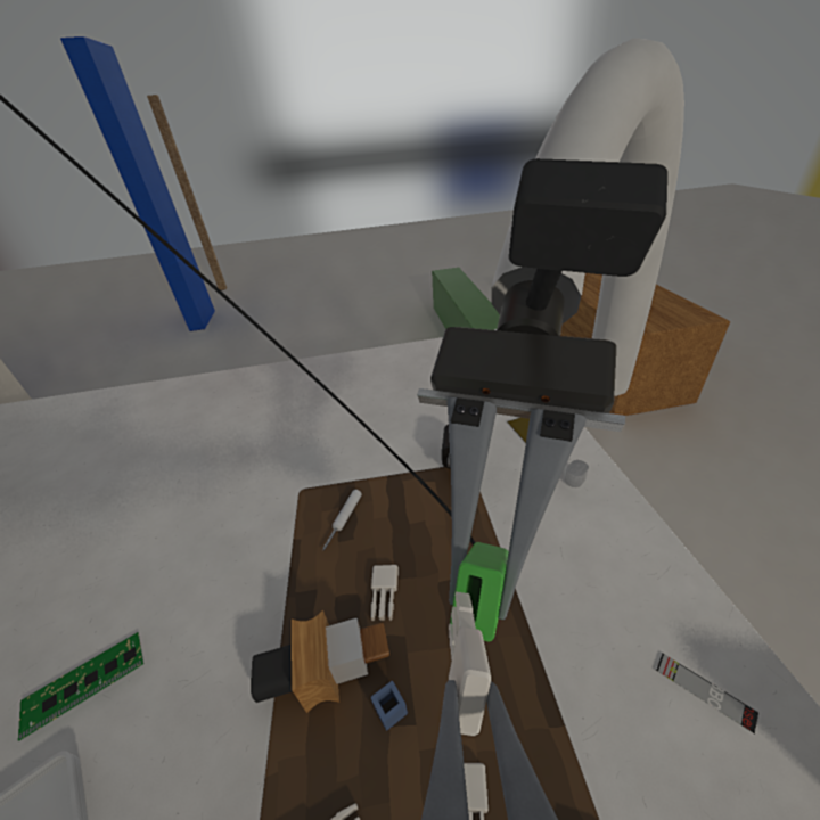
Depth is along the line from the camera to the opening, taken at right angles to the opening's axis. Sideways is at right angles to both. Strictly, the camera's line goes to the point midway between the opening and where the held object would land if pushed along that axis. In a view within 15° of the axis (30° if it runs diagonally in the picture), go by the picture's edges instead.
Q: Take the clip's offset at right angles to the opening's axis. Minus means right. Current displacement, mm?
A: 2.9 mm

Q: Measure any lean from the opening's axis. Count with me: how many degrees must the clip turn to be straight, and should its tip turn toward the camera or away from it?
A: 8 degrees, away from the camera.

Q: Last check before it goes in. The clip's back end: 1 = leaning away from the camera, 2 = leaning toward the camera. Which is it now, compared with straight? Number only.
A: 1

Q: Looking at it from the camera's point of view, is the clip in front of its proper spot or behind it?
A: behind

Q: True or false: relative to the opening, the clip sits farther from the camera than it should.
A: True

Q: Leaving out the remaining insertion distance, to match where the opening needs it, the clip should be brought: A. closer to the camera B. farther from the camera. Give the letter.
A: A

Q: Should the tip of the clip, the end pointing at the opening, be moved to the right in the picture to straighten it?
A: Yes

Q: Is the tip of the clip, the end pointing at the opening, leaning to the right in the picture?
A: No

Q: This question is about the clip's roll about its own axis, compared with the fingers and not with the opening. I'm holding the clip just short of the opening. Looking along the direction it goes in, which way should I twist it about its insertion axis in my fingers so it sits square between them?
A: Counterclockwise

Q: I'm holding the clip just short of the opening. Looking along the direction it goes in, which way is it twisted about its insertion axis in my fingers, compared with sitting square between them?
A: Clockwise
